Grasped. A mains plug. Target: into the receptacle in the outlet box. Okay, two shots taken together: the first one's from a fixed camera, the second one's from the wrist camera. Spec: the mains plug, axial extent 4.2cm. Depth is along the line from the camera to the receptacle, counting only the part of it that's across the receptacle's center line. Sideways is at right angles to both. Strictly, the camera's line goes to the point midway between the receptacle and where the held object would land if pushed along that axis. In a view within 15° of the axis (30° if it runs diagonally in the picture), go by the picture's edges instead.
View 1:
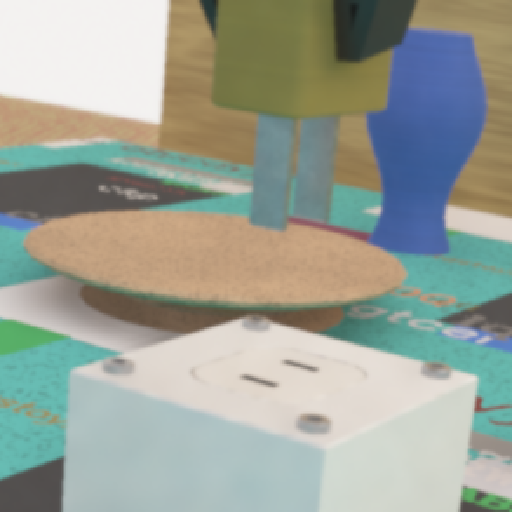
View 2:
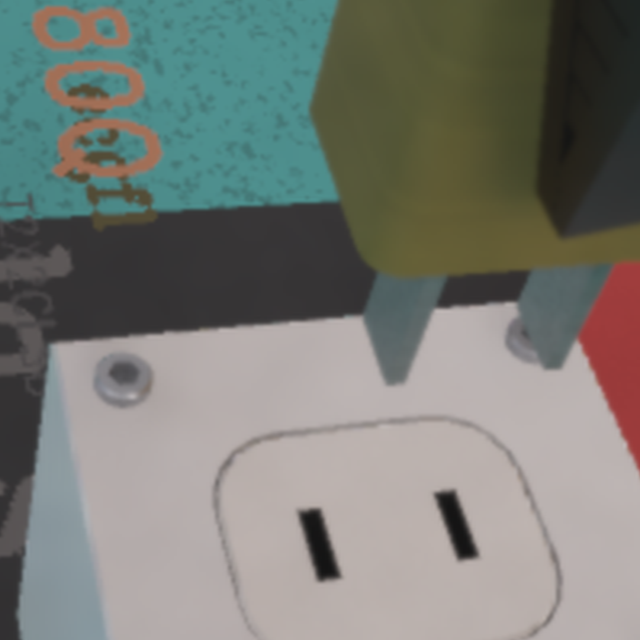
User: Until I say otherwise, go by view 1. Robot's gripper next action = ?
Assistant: Move the mains plug 1 mm to the right and 1 mm toward the viewer. Then push it straight in.
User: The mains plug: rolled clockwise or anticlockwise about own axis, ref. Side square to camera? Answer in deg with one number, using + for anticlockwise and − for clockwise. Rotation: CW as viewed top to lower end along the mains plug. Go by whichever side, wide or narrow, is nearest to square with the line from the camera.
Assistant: -32
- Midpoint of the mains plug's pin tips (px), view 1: (289, 224)
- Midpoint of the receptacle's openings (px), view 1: (280, 373)
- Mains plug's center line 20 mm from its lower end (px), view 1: (301, 98)
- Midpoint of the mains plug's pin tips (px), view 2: (460, 346)
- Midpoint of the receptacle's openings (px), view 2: (388, 534)
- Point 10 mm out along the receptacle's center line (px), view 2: (417, 469)
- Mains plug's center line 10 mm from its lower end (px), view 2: (497, 259)
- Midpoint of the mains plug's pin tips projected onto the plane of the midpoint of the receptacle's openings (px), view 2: (385, 523)
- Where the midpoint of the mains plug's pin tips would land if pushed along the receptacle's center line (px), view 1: (275, 371)
